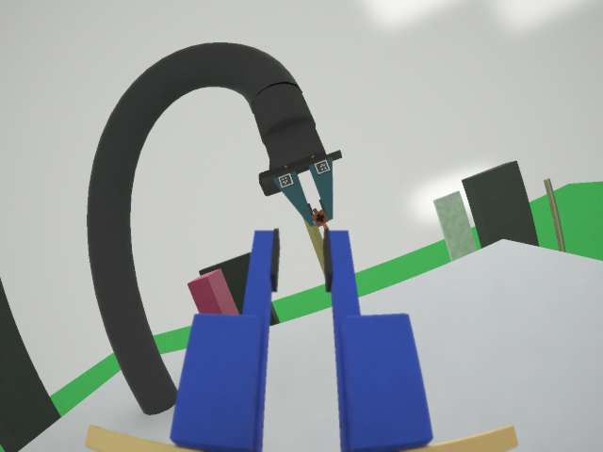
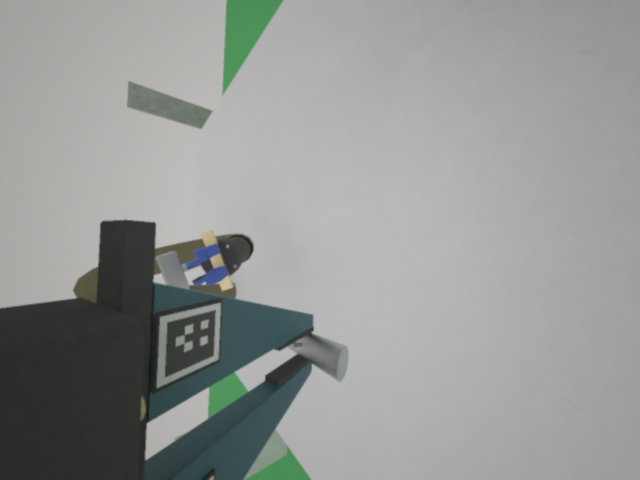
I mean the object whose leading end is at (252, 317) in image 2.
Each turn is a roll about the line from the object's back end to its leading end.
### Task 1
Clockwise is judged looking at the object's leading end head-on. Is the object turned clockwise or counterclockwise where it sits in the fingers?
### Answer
counterclockwise
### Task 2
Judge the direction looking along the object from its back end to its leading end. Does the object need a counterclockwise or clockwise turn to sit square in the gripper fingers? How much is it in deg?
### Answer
13° counterclockwise
